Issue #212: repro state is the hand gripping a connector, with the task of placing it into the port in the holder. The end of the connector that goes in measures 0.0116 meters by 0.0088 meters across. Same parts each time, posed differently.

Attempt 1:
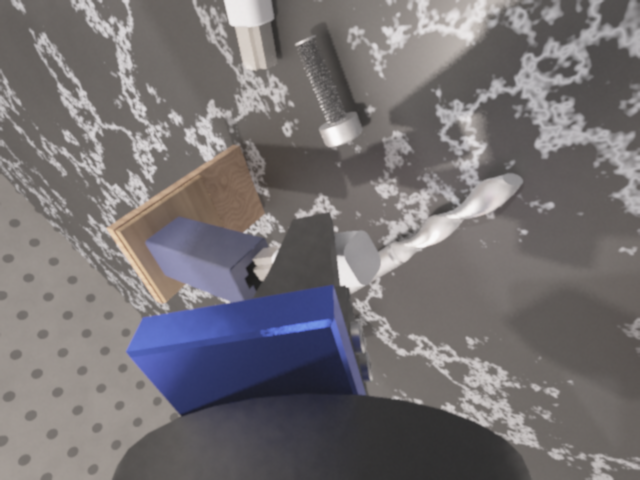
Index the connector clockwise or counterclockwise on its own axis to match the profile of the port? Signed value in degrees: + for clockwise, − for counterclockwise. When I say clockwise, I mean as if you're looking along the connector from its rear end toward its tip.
0

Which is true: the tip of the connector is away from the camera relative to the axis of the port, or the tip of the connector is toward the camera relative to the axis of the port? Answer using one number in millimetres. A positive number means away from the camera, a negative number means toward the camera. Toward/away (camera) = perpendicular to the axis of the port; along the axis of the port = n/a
+1

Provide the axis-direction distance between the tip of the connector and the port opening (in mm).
2

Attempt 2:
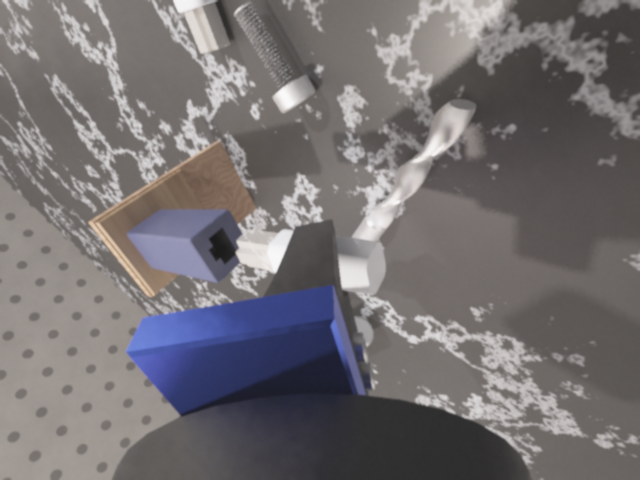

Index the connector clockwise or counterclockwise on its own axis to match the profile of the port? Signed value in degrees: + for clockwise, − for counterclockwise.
0

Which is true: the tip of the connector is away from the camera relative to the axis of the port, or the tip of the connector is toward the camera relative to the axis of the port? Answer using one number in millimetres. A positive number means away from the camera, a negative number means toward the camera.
+2

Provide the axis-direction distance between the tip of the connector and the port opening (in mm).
12

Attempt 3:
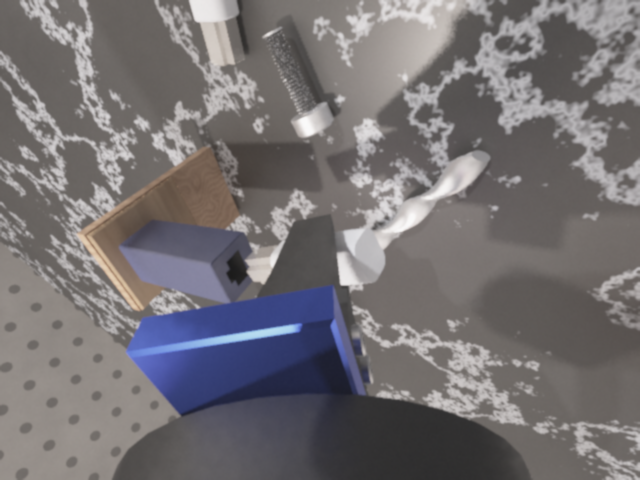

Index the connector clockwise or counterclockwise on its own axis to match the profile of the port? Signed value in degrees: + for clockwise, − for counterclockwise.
0

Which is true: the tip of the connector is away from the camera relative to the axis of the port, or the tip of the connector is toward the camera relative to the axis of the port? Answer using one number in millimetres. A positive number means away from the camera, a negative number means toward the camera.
+2

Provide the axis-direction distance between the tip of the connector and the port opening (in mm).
8

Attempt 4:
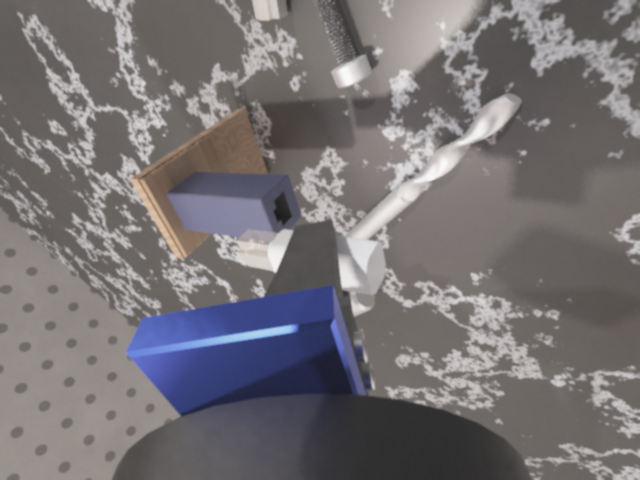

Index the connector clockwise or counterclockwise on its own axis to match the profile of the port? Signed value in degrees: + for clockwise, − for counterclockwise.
0

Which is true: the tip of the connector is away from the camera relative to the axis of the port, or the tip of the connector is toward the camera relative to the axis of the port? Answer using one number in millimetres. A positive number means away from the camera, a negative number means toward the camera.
-19

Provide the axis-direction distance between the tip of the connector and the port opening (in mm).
0

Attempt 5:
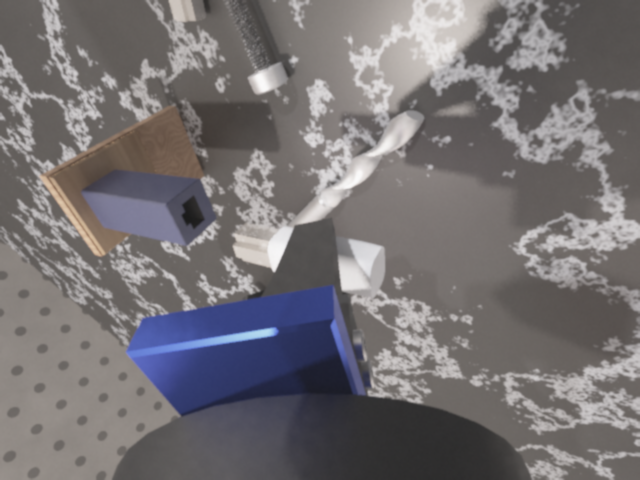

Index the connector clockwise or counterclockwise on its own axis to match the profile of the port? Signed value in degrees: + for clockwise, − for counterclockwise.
-3

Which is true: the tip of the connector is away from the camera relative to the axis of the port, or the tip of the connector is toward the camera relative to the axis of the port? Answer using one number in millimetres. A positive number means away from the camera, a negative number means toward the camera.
-6

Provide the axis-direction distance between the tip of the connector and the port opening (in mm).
32

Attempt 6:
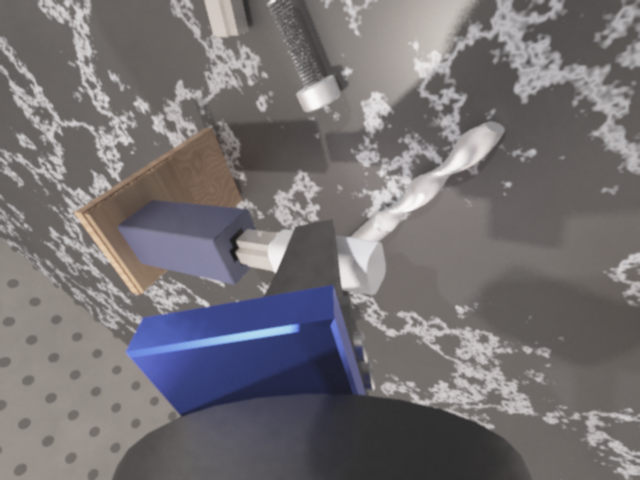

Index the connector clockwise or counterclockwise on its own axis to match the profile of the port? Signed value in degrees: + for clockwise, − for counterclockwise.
0

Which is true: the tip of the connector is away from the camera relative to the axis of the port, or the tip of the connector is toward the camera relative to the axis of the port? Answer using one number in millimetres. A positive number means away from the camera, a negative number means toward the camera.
0

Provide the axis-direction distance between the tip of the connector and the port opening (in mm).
3

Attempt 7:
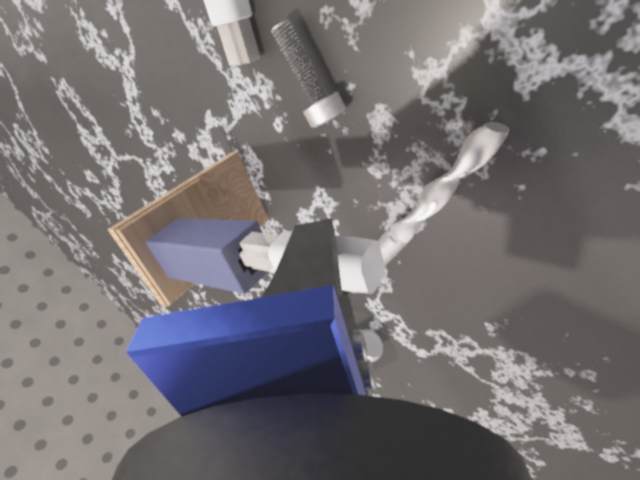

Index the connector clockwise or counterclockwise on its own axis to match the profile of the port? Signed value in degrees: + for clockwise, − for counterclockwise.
+2

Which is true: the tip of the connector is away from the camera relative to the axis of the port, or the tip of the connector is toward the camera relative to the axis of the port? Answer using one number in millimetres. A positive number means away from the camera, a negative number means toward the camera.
-3

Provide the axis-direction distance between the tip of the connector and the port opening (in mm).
3

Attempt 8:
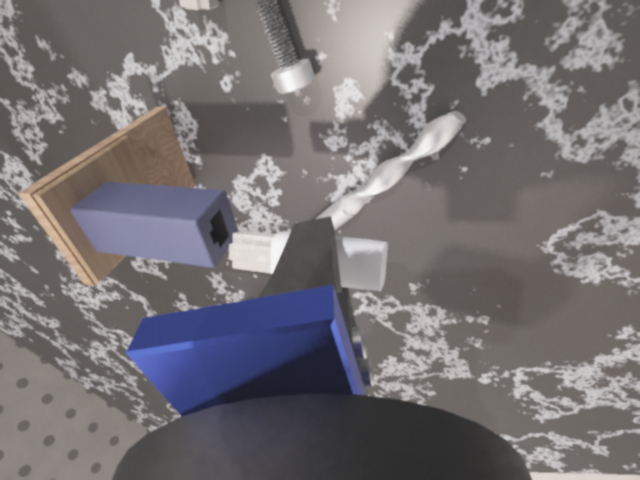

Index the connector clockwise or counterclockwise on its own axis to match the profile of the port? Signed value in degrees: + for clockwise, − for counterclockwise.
-31

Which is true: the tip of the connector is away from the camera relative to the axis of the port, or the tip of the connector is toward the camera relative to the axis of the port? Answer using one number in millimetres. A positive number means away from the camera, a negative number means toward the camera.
-2

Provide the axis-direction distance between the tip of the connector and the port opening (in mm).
9
